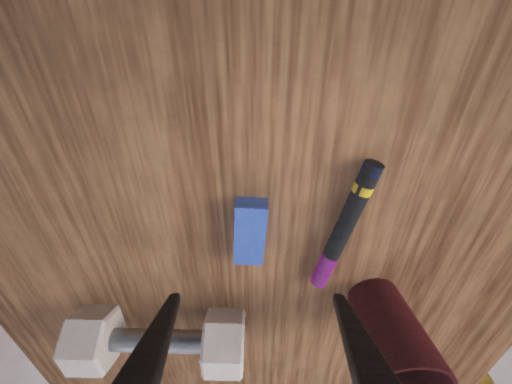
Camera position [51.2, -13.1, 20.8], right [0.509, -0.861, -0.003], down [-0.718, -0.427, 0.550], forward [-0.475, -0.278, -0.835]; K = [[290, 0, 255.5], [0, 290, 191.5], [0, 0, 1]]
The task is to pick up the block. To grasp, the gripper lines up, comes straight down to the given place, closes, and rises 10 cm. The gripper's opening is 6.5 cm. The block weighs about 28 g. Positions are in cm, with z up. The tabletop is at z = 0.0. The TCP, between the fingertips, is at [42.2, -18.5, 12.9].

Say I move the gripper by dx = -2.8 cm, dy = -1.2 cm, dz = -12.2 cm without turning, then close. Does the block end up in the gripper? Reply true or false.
false

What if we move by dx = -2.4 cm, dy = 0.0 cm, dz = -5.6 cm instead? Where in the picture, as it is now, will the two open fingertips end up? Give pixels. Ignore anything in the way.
[185, 241] and [289, 241]

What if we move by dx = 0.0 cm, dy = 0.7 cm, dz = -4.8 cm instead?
[187, 219] and [304, 219]

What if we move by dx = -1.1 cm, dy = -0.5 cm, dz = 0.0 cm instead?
[180, 312] and [326, 312]

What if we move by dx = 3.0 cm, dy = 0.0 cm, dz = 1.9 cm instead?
[203, 293] and [406, 294]

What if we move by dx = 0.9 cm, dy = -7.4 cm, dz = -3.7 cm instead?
[317, 274] and [428, 275]

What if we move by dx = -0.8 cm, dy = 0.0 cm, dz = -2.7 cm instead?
[185, 260] and [311, 260]
